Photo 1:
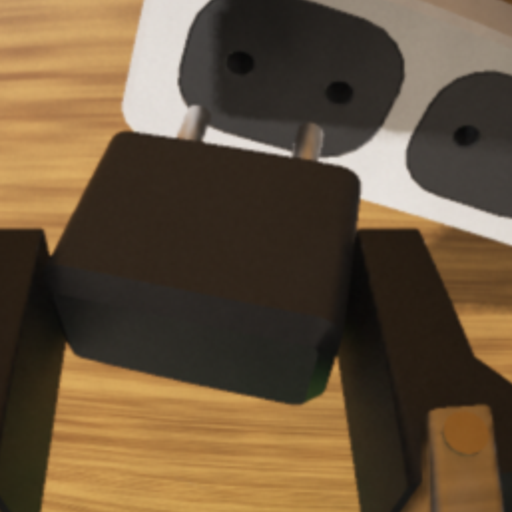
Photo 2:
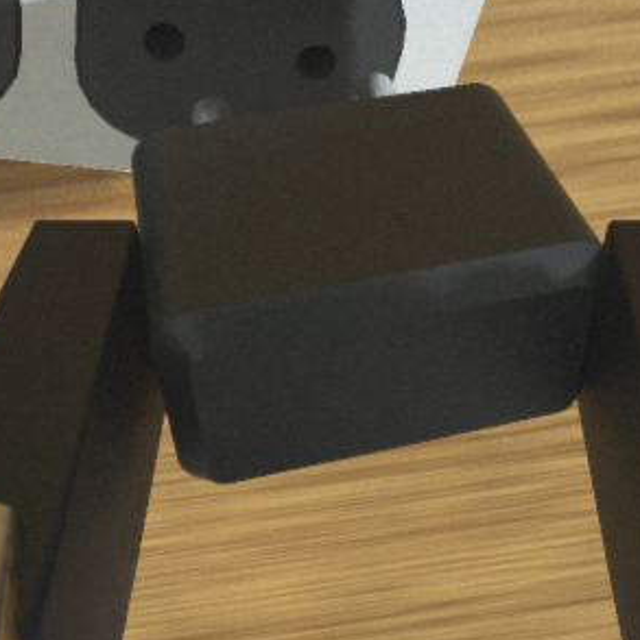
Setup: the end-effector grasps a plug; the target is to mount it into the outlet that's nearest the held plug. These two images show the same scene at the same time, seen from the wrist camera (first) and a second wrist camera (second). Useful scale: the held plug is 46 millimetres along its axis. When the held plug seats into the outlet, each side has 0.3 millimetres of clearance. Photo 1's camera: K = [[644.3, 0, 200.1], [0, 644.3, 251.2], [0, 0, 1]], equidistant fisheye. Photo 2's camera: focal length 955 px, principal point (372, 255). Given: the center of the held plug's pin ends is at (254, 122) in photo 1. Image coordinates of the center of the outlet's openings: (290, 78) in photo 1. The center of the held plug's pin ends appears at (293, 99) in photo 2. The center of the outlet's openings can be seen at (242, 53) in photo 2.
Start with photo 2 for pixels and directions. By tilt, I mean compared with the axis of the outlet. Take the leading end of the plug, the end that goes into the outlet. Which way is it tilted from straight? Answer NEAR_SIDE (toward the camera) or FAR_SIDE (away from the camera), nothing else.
FAR_SIDE
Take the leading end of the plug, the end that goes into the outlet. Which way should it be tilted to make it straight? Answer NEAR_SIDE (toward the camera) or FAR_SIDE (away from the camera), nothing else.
NEAR_SIDE
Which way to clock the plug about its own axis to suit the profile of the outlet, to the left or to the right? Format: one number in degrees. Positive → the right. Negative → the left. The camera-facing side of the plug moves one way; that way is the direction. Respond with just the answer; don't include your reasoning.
+14
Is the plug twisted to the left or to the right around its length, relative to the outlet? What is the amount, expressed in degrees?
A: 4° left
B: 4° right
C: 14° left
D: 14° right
C
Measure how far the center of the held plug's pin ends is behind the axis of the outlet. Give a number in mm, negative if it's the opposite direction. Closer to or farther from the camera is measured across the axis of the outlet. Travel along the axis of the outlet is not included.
-1.5
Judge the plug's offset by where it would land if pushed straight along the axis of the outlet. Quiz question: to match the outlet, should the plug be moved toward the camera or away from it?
Away from it
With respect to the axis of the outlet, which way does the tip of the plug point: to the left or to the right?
left
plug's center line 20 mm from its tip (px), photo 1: (228, 206)
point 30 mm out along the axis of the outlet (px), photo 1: (287, 186)
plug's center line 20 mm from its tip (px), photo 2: (330, 201)
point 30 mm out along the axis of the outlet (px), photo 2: (249, 212)
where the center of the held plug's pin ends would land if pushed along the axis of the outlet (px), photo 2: (287, 40)
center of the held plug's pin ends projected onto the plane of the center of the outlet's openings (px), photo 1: (258, 82)
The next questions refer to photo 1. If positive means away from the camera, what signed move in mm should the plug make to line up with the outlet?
-1.3 mm
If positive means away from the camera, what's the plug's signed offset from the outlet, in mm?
+1.3 mm
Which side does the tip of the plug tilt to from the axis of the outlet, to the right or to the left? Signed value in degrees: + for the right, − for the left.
+7
